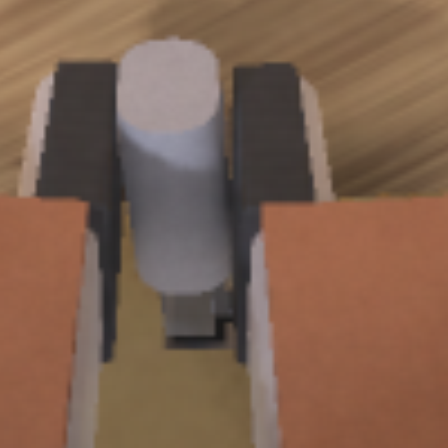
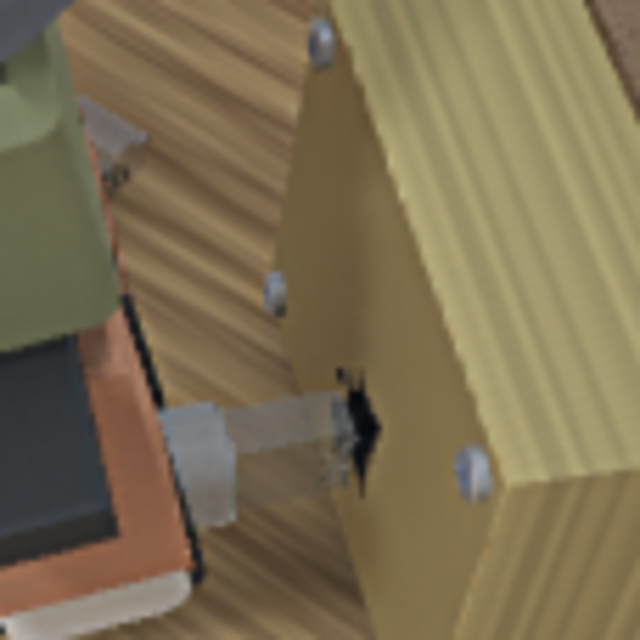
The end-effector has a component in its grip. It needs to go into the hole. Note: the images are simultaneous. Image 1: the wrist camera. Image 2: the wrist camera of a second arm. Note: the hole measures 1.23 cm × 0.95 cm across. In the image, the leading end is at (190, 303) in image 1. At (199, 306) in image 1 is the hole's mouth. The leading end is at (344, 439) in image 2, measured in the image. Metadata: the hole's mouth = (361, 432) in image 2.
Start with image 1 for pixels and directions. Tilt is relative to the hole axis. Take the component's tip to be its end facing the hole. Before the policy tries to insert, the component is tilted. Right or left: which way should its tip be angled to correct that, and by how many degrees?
Left, 2 degrees
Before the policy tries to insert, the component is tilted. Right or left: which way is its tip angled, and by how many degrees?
Right, 2 degrees
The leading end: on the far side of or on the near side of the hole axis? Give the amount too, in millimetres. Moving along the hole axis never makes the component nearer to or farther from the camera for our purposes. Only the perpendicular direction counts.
0.8 mm to the near side
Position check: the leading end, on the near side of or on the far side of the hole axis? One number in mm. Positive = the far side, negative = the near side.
-0.8
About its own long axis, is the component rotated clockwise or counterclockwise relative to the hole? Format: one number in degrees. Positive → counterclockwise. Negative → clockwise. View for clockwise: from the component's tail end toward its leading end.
0
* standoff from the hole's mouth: 2.5 mm
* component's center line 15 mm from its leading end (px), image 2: (223, 462)
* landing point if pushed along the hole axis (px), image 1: (191, 310)
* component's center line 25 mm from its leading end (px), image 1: (180, 207)
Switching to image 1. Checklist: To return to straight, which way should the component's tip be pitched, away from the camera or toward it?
The tip should be pitched 3° away from the camera.
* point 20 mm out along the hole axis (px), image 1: (197, 238)
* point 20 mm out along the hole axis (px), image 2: (200, 454)
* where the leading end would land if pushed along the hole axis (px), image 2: (364, 436)
